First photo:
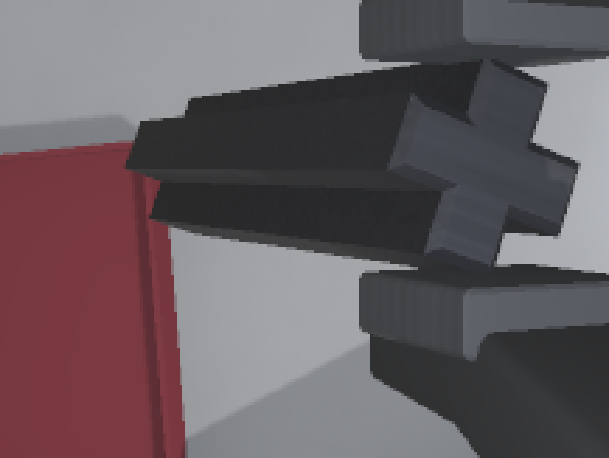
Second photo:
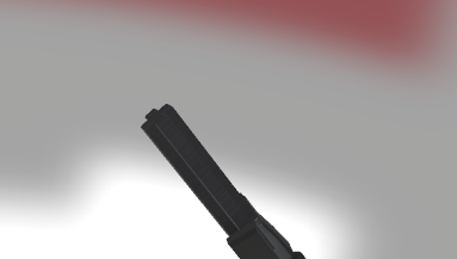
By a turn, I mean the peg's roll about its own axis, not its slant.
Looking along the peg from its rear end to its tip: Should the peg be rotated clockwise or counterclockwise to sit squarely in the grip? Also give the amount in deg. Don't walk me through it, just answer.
19° counterclockwise
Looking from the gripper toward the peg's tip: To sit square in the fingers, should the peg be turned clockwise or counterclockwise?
Counterclockwise
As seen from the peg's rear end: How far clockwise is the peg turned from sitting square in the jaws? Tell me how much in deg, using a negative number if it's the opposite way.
19
